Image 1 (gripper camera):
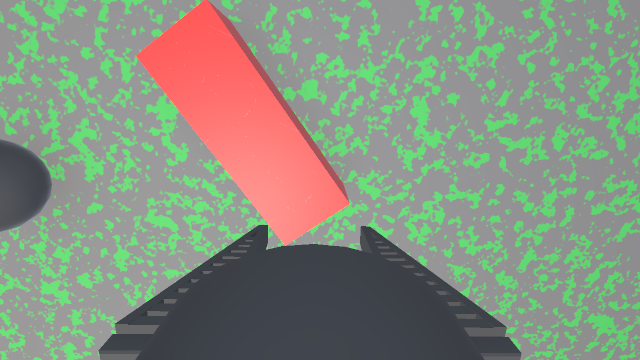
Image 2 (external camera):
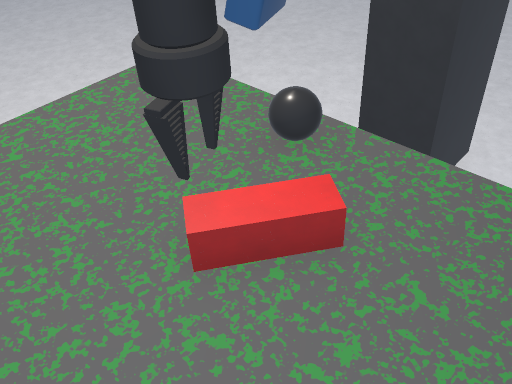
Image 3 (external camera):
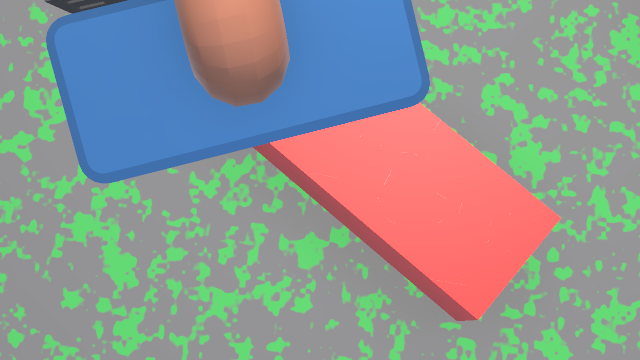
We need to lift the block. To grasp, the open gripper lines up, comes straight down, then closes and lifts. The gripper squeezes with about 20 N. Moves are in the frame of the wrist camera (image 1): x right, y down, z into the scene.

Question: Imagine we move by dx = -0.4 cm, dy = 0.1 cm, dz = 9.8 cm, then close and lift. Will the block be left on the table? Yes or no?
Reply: Yes

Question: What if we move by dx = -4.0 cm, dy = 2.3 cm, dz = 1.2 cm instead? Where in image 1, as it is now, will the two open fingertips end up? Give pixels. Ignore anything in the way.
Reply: (194, 273) and (280, 274)

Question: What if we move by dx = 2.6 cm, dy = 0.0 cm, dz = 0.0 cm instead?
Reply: (323, 233) and (415, 234)

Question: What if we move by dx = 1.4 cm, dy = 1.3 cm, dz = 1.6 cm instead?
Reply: (300, 252) and (383, 253)

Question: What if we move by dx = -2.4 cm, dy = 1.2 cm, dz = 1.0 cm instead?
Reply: (223, 253) and (309, 254)

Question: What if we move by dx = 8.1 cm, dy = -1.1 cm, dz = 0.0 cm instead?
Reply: (438, 209) and (529, 211)

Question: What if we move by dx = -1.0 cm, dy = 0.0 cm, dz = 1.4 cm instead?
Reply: (254, 228) and (338, 229)

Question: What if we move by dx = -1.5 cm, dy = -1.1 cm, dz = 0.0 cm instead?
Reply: (237, 211) and (329, 212)
